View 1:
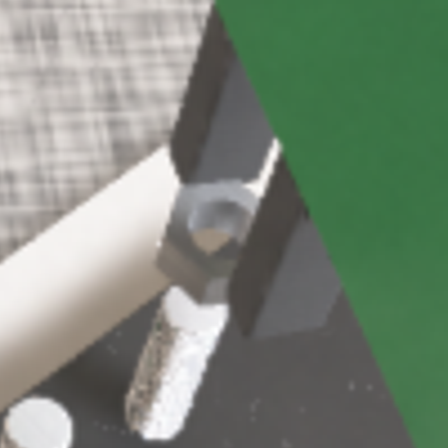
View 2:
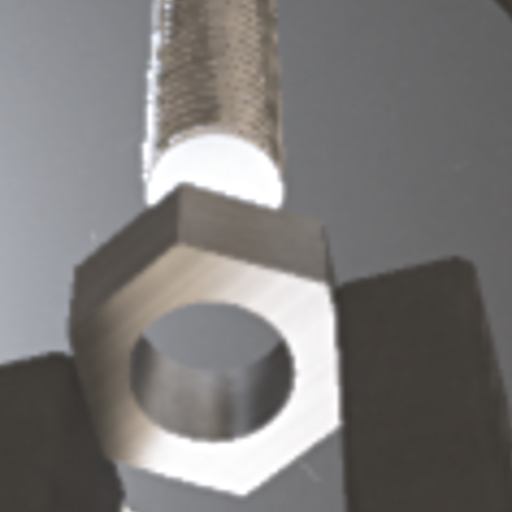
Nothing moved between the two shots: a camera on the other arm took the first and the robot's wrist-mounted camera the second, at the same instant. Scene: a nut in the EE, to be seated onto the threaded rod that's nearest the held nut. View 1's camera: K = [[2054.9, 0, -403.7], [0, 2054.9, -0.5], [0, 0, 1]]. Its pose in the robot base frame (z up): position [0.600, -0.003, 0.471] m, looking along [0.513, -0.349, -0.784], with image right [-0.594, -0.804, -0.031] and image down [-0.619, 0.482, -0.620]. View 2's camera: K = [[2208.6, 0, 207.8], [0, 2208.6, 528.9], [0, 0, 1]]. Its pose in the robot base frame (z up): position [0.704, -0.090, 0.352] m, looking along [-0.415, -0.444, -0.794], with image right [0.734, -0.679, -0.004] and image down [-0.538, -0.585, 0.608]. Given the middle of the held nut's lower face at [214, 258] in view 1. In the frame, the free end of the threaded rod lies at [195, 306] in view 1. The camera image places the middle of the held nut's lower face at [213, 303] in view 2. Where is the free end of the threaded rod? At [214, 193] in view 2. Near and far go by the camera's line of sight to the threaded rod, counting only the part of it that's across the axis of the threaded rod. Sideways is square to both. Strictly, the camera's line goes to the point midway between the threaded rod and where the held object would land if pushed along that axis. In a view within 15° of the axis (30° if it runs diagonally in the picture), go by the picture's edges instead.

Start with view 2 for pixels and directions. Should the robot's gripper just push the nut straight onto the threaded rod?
Yes. It's lined up and straight, so slide it straight on.
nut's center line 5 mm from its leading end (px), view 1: [221, 236]
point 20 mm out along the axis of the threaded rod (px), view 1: [229, 221]
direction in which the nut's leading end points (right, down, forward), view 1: [0.05, 0.61, 0.79]
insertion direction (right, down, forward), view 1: [0.03, 0.62, 0.78]
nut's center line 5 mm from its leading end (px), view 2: [212, 354]
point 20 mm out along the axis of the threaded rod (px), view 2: [214, 395]
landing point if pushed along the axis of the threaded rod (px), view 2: [214, 192]
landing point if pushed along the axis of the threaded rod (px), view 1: [194, 307]
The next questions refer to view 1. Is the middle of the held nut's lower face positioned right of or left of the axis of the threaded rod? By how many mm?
0.0 mm
